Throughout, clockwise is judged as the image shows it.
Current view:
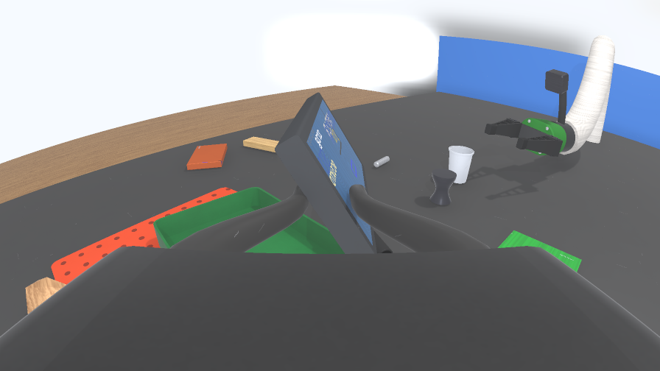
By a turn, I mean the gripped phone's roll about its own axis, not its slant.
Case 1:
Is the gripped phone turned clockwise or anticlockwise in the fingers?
Anticlockwise

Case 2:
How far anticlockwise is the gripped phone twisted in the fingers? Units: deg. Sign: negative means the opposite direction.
31
